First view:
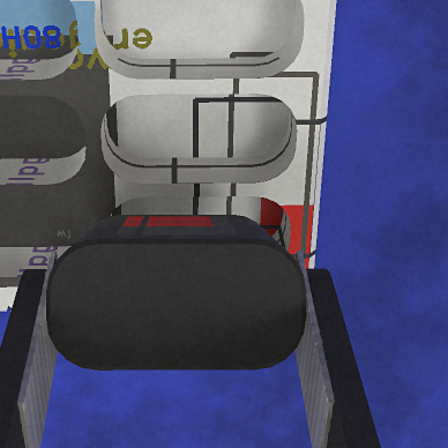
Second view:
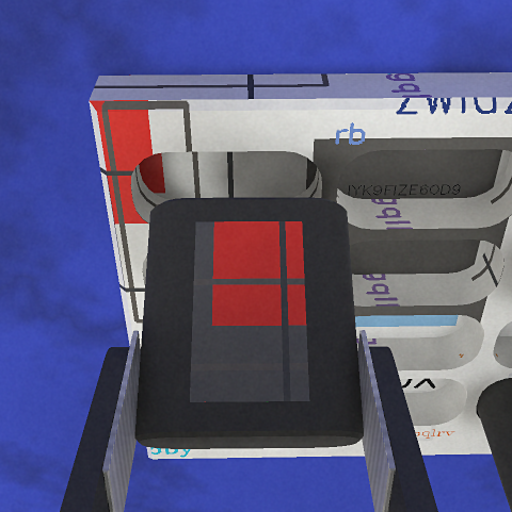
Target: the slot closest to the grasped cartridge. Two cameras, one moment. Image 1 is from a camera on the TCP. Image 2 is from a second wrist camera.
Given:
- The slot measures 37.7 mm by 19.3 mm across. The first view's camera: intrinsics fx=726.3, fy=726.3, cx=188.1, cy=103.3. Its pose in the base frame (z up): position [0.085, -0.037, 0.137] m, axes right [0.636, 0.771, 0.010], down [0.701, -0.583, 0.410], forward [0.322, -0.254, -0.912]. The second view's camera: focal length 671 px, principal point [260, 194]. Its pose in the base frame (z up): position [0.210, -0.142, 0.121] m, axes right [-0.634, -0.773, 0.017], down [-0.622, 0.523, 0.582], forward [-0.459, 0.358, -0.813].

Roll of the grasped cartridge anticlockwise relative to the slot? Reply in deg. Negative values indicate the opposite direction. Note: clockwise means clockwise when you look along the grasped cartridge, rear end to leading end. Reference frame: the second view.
-1
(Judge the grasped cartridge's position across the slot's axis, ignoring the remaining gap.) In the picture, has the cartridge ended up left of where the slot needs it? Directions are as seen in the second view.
No
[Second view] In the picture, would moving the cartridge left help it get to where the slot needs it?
Yes
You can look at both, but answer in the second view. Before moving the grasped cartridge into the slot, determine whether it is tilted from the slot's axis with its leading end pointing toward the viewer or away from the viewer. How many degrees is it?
28° toward
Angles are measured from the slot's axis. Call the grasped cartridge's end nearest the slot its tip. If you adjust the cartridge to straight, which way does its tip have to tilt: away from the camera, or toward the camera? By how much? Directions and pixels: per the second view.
Away from the camera, 28 degrees
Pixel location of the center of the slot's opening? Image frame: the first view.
[198, 237]
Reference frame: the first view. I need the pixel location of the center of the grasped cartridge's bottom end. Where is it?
[177, 261]
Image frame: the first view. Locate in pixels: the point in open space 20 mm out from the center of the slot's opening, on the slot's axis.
[201, 301]
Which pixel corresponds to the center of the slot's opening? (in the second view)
[227, 192]
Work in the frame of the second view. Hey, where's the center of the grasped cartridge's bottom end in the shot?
[248, 217]
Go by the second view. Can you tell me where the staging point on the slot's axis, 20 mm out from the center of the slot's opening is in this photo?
[224, 259]
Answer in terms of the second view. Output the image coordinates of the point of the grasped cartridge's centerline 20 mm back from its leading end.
[249, 320]
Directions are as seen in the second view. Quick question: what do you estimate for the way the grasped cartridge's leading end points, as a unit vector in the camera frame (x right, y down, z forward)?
[-0.01, -0.90, 0.45]
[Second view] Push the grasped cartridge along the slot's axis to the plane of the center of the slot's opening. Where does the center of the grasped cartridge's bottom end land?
[248, 192]
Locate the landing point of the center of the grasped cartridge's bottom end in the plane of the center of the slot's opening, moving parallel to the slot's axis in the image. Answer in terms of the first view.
[177, 237]
